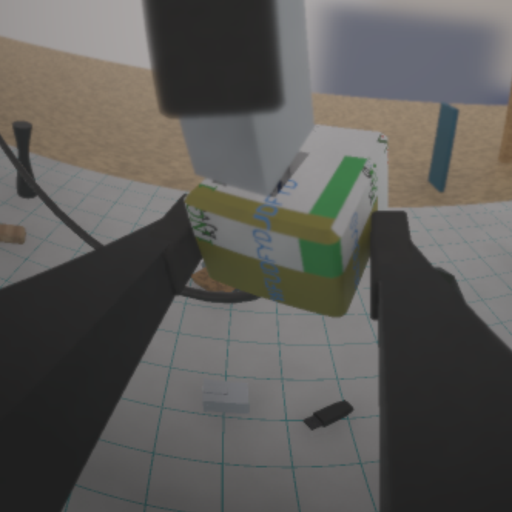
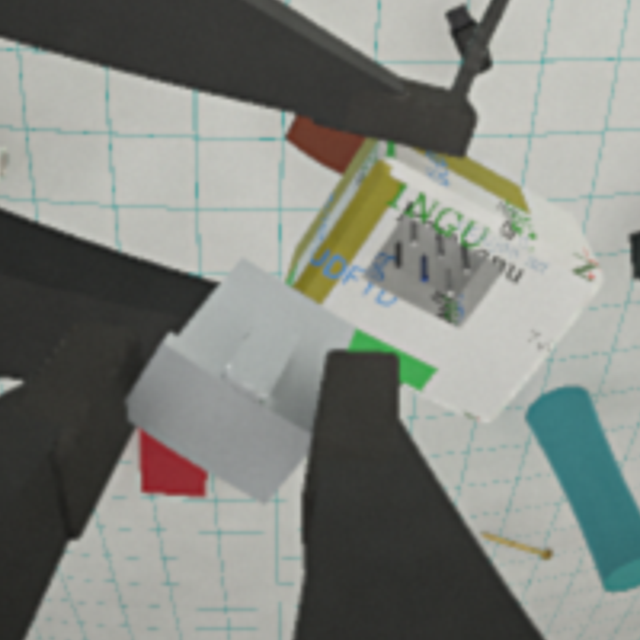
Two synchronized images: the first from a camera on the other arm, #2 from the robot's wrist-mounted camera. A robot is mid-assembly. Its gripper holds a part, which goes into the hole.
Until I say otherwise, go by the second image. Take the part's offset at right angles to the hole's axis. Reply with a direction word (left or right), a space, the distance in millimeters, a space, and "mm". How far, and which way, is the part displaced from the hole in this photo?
left 18.8 mm
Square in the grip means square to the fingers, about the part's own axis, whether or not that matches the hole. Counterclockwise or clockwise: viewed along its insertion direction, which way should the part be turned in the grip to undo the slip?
It should be turned counterclockwise in the grip.
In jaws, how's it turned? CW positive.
+29°
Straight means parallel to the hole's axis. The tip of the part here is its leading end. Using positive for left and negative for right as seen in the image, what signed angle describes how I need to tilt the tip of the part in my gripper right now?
7°
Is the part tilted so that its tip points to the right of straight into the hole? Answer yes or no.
yes
